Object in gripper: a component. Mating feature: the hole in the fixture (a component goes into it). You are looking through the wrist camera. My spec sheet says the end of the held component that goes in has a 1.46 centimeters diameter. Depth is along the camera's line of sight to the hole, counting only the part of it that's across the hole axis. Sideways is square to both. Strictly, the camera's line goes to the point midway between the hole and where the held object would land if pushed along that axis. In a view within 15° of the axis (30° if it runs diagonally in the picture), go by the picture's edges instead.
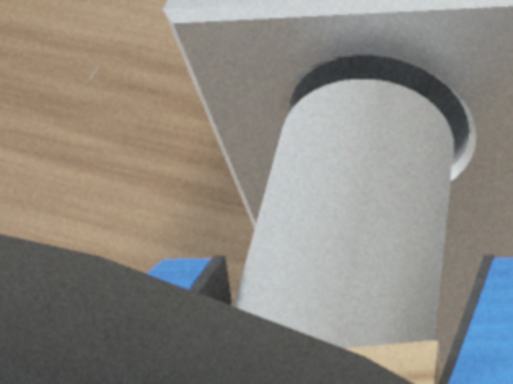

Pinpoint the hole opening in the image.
(378, 128)
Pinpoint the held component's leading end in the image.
(368, 145)
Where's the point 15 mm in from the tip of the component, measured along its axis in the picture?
(345, 271)
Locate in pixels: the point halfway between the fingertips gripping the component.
(357, 278)
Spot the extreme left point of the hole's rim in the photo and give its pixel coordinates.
(288, 104)
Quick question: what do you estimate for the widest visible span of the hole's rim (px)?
183
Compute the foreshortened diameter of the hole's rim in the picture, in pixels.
127
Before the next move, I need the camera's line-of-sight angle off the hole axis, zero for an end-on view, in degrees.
45.3
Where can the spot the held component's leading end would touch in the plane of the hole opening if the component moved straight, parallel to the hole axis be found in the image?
(377, 117)
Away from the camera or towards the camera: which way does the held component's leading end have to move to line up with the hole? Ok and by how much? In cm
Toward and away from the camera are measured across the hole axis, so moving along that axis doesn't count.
0.14 cm away
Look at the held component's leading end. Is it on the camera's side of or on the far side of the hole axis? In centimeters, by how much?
0.14 cm to the camera's side
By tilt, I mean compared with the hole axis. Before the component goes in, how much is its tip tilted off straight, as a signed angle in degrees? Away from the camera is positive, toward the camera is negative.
+5.4°
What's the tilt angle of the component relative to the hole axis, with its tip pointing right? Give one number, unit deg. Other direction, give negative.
-4.5
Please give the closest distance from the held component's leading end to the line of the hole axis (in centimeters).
0.14
